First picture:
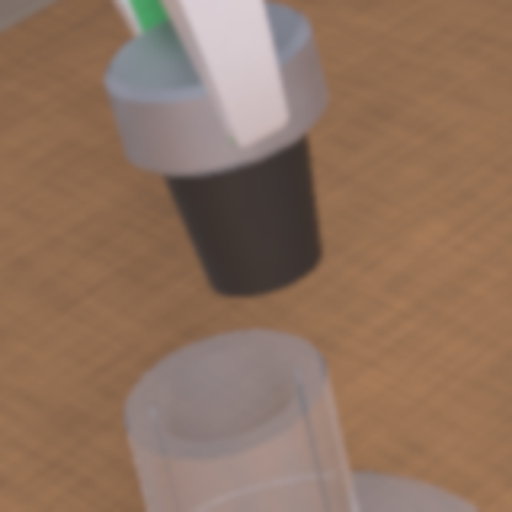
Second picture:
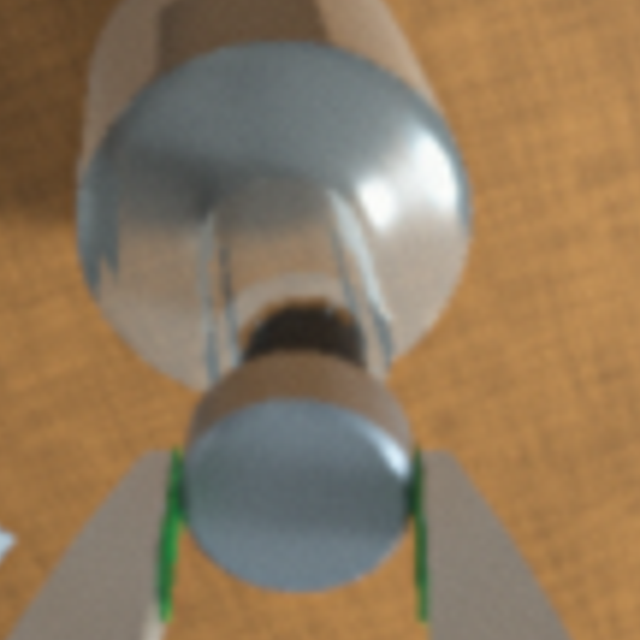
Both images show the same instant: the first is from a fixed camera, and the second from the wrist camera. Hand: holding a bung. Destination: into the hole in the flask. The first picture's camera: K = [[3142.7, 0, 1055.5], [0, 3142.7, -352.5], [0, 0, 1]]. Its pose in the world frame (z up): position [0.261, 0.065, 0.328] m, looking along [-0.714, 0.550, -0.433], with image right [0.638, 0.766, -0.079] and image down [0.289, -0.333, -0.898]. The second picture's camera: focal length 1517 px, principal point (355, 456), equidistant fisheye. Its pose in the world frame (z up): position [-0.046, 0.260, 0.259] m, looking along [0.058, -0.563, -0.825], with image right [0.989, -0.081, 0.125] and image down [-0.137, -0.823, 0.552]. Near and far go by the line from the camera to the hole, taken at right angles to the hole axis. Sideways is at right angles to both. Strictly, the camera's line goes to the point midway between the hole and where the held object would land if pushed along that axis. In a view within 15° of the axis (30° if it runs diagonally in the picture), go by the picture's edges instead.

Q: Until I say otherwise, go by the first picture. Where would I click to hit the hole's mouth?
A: (226, 393)

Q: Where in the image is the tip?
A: (265, 266)

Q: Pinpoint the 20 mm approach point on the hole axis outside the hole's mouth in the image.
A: (192, 255)

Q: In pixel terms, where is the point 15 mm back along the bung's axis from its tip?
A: (235, 154)

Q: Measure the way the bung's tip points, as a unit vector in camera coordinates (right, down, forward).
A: [0.15, 0.93, 0.34]

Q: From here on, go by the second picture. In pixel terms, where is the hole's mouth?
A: (299, 356)

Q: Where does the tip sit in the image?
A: (304, 356)

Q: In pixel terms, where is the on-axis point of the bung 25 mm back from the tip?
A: (296, 481)

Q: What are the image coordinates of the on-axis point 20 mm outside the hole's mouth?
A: (316, 443)

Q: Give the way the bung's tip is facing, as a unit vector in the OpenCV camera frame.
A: [0.00, -0.56, 0.83]

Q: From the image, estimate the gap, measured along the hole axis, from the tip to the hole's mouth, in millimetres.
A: 14.0 mm

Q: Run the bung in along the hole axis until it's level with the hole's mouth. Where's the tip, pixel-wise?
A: (293, 299)

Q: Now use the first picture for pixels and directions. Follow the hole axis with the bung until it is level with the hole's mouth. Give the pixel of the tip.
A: (287, 361)

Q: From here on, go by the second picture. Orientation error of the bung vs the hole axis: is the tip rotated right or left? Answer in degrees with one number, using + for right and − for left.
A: 7.1

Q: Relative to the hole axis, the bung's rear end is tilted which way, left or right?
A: left

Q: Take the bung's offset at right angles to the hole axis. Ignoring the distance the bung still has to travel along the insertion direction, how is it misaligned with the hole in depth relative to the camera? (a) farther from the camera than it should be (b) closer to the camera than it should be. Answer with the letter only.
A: b

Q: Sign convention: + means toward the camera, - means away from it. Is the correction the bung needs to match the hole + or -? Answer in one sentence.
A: The correction is -.

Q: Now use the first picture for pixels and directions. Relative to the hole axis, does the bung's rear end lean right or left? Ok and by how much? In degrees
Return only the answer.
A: left, 1.7°
